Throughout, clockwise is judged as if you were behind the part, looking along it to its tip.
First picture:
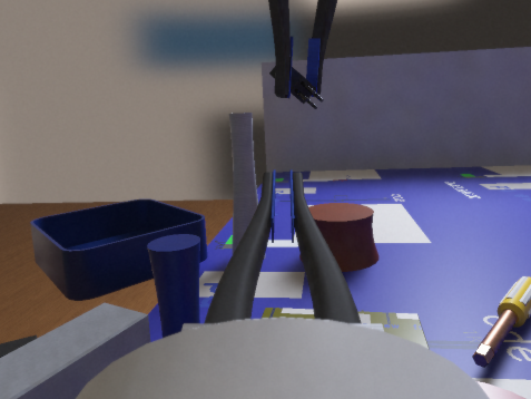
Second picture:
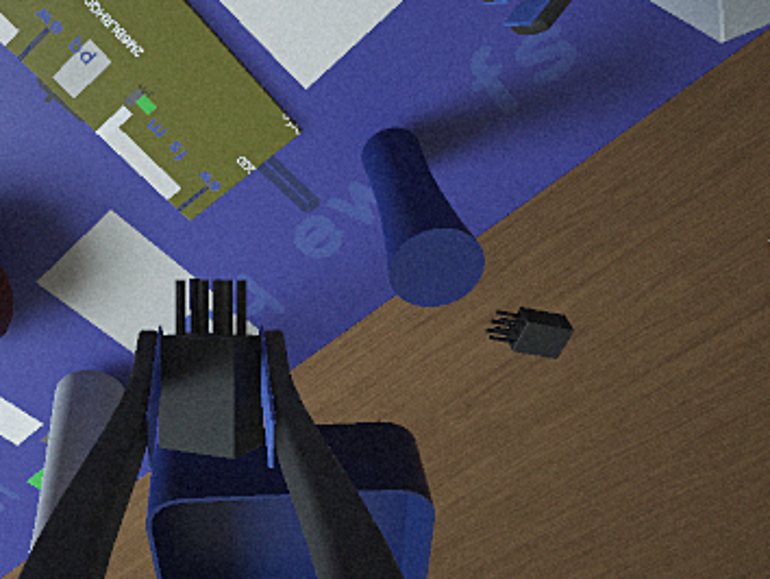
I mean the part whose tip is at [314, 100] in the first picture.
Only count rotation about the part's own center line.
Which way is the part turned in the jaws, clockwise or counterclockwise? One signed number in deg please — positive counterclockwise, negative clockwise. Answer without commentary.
31
